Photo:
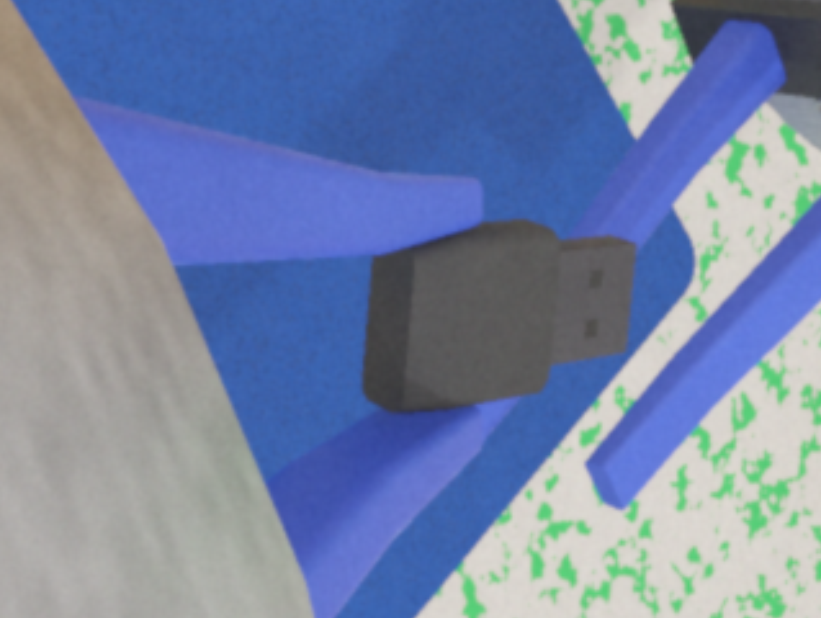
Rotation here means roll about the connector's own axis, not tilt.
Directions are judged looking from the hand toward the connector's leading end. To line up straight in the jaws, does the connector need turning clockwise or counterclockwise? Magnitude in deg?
counterclockwise, 8°
